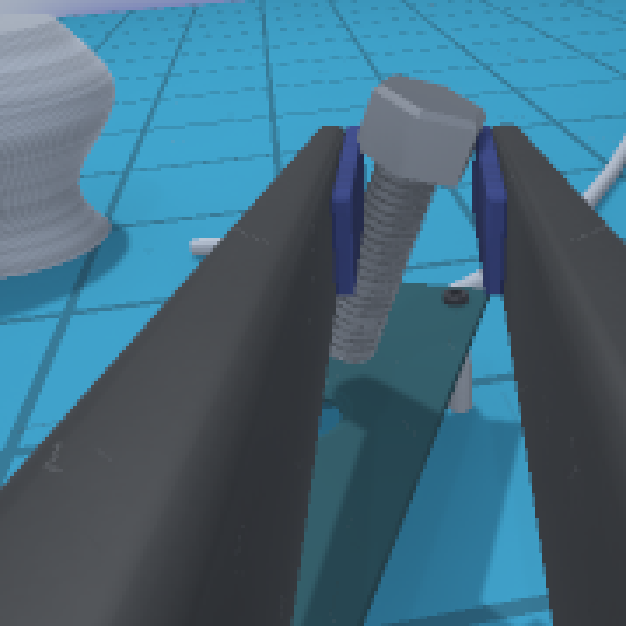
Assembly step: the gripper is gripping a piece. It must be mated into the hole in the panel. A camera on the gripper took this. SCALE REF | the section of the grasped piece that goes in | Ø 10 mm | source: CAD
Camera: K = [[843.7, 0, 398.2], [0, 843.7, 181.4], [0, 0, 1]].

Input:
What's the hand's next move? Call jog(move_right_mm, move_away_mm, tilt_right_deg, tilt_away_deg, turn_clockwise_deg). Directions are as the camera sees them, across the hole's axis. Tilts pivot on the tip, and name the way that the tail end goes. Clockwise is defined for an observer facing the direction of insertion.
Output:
jog(-7.5, -6.8, -21, 6, 0)
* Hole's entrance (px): (304, 411)
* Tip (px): (345, 344)
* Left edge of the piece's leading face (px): (316, 339)
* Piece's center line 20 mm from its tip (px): (382, 239)
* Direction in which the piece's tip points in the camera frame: [-0.31, 0.88, 0.37]
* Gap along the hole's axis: 7 mm
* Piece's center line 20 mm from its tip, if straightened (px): (333, 230)
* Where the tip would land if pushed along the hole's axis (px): (348, 380)
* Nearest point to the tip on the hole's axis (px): (300, 374)
